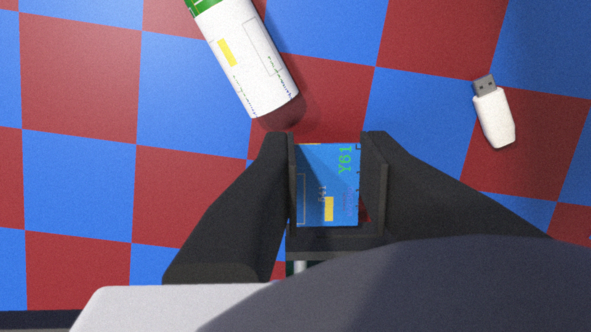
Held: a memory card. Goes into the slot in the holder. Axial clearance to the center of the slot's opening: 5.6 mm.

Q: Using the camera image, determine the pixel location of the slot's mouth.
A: (348, 236)
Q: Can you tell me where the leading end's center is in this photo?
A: (325, 225)
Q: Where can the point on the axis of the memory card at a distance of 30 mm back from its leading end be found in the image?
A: (326, 149)
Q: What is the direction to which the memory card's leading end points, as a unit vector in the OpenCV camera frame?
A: [0.00, 0.95, 0.32]
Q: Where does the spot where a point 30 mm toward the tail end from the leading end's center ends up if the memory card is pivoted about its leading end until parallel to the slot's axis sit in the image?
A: (327, 149)
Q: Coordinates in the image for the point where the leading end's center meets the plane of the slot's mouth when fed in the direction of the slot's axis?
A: (325, 238)
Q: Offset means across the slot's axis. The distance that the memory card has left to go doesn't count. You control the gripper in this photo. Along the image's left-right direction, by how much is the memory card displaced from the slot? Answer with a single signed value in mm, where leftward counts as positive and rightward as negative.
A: +8.8 mm
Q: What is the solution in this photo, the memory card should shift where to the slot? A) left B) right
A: B
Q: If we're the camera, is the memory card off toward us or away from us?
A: toward us
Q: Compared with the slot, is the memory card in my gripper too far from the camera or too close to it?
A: It's too close to the camera.
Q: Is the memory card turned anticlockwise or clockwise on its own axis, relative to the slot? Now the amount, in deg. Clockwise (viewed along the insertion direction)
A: 0°
